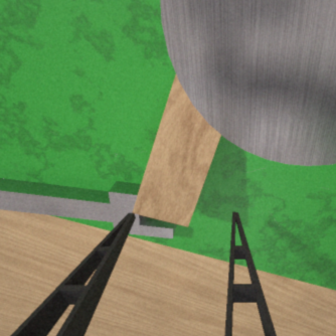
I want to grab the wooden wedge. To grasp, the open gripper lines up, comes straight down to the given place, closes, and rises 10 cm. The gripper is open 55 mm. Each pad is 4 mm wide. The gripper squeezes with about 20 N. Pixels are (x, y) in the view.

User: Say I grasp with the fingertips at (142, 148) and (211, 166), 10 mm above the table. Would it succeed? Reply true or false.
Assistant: true
